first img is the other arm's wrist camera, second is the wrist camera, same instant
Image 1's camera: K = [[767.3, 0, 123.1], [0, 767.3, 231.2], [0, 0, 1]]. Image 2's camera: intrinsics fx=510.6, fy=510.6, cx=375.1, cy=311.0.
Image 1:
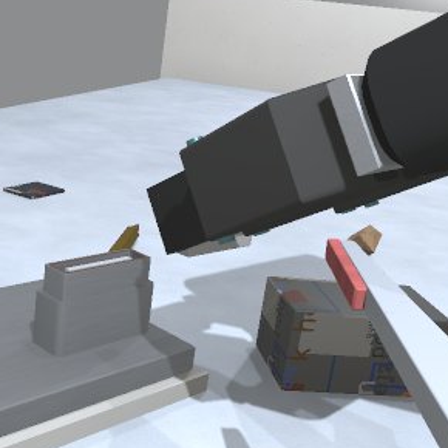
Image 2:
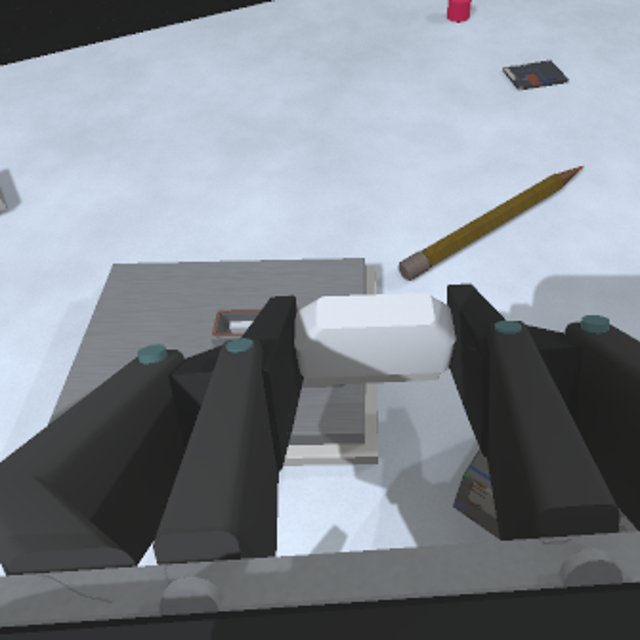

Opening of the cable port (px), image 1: (99, 260)
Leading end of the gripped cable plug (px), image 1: (212, 248)
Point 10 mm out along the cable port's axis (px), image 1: (102, 231)
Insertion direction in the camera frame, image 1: [-0.10, 0.95, 0.29]
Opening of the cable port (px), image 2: (273, 322)
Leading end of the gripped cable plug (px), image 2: (373, 370)
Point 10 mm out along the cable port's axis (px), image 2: (267, 300)
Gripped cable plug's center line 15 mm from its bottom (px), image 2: (374, 338)
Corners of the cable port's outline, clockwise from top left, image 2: (220, 313), (330, 310), (329, 331), (215, 333)
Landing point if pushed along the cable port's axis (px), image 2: (374, 383)
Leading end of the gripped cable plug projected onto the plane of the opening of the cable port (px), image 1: (209, 267)

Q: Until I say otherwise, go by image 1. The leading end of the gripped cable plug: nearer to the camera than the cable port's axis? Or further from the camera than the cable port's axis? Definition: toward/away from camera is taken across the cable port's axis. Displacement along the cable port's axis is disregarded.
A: Further

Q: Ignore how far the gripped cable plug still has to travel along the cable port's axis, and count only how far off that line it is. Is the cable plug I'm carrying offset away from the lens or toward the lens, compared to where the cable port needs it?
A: It's offset away from the lens.

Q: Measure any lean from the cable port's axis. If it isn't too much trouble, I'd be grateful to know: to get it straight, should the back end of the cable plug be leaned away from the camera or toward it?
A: Toward

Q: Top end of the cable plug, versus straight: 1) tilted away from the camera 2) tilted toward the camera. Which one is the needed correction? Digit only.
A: 2

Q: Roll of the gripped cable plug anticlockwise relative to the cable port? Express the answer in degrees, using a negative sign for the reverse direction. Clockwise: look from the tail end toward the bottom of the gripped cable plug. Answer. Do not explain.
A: 3
